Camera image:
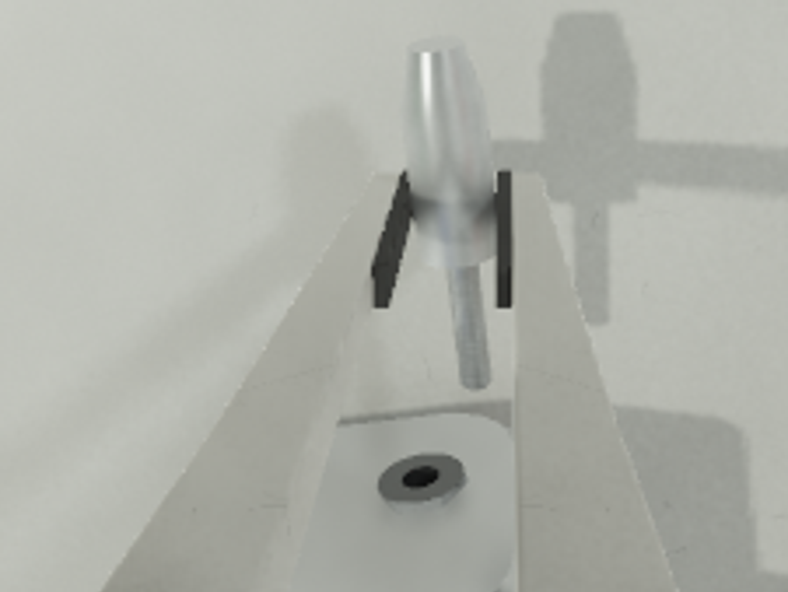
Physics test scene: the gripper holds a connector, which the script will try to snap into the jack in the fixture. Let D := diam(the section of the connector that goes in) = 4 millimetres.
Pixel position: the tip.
(476, 384)
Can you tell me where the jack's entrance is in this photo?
(420, 477)
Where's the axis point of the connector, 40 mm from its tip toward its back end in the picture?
(438, 70)
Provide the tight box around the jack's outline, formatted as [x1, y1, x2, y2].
[401, 466, 440, 488]
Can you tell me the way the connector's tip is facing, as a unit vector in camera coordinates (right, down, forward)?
[0.10, 0.96, 0.25]
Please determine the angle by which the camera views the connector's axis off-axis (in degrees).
58°
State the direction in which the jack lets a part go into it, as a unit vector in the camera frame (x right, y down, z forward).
[0.13, 0.98, 0.16]
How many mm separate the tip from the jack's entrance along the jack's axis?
11 mm
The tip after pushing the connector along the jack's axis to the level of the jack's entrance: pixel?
(488, 467)
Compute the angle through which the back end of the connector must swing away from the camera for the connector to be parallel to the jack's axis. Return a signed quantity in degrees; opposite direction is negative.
6
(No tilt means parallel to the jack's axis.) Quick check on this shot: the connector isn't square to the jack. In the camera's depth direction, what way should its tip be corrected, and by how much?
Toward the camera, 6°
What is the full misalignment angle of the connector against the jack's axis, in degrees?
6°
